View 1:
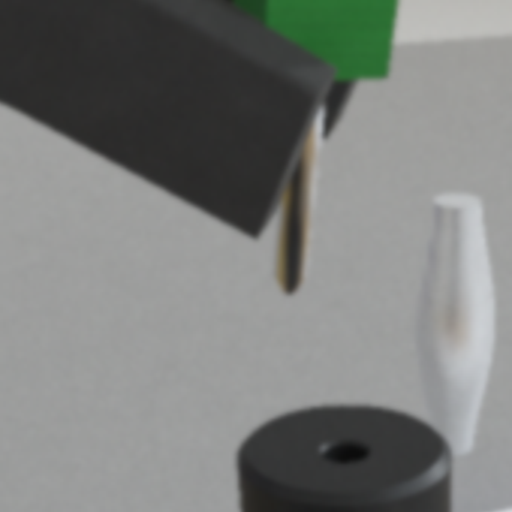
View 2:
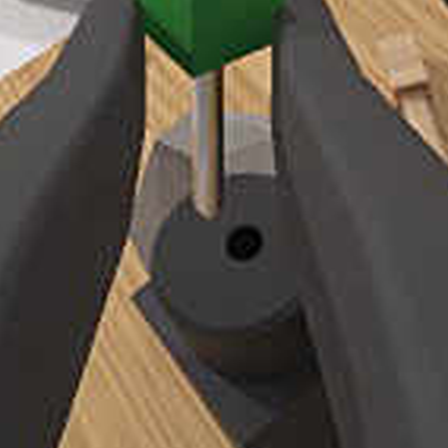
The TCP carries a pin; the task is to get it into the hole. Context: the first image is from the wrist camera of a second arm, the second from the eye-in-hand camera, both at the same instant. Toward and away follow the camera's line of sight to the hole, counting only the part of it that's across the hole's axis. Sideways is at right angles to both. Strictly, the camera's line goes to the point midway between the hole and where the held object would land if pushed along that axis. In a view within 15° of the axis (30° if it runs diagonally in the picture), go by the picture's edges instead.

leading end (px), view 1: (288, 288)
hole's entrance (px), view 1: (345, 451)
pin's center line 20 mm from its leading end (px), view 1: (301, 139)
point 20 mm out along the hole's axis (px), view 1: (341, 300)
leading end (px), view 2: (209, 213)
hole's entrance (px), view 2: (244, 242)
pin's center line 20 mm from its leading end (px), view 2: (208, 100)
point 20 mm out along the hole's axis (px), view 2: (211, 173)
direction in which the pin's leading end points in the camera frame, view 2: [0.00, 0.84, 0.55]
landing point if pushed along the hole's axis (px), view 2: (244, 283)
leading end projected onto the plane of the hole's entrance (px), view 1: (296, 443)

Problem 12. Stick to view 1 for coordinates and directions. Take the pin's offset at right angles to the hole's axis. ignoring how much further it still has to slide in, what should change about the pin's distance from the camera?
make it closer

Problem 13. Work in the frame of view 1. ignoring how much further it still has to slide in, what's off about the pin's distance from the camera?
it's too far

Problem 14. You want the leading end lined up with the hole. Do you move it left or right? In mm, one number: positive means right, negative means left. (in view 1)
+6.3

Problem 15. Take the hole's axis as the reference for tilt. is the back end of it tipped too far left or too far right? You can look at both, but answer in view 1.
right

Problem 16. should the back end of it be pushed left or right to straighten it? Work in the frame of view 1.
left

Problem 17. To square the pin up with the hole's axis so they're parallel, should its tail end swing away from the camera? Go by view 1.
yes

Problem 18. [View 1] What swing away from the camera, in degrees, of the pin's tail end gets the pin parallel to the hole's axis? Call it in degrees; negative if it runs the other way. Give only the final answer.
+18

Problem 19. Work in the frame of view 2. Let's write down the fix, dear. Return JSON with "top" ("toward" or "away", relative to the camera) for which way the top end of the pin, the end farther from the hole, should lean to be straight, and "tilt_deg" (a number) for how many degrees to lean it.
{"top": "toward", "tilt_deg": 7}

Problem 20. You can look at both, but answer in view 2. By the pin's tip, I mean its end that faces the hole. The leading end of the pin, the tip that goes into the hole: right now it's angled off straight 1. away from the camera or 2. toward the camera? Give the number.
2
